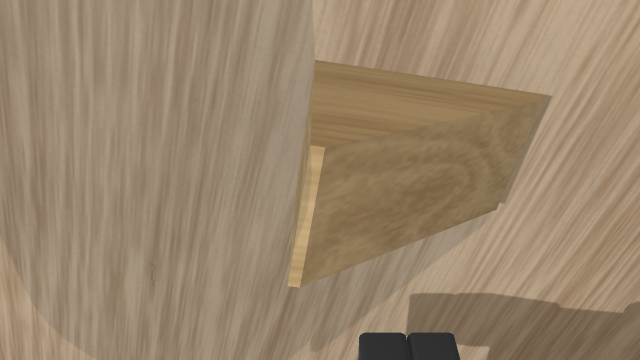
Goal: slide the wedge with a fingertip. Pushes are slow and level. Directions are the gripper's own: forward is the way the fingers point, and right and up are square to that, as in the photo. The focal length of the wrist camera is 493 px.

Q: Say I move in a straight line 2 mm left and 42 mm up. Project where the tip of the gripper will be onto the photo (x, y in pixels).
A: [411, 215]

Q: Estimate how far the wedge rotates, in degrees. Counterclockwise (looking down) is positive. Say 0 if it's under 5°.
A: 10
